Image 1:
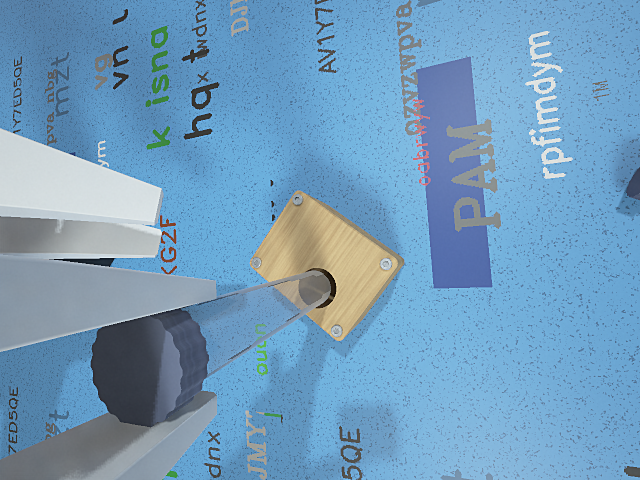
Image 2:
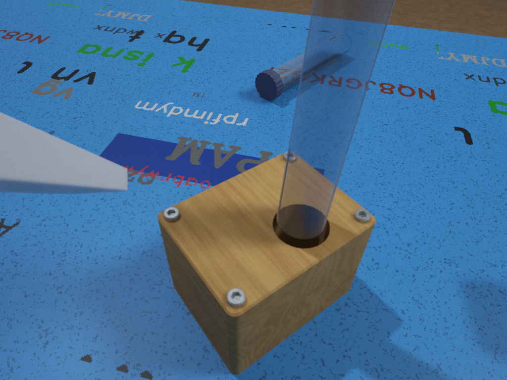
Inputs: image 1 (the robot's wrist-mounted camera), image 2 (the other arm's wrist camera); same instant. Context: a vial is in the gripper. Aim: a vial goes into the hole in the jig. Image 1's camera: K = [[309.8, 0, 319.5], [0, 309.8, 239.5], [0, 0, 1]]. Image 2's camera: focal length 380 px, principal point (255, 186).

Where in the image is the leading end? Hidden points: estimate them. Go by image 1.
(314, 287)

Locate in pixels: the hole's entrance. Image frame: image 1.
(317, 288)

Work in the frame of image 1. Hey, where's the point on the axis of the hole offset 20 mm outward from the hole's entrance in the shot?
(304, 291)

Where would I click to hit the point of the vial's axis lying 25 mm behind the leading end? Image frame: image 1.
(299, 294)

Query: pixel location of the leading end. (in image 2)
(300, 221)

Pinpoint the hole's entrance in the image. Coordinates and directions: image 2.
(301, 225)

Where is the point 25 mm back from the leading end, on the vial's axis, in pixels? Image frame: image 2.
(311, 176)

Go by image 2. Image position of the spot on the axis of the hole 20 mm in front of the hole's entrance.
(307, 191)

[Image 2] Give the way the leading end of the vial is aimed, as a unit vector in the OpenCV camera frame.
[-0.07, 0.72, 0.69]

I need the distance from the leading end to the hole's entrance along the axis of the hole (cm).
0.27

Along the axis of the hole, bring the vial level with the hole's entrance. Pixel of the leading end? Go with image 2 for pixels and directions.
(299, 225)

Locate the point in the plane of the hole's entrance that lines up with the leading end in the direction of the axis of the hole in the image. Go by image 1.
(316, 287)

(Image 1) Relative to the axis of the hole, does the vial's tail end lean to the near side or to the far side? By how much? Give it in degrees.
1° to the near side

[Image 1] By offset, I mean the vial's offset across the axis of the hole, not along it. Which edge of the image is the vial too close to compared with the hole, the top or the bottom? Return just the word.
top

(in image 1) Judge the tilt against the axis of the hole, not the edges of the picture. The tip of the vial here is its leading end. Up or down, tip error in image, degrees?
Up 3°

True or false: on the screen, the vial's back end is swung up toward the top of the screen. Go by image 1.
False

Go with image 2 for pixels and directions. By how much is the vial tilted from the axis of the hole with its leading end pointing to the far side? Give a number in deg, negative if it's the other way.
-1
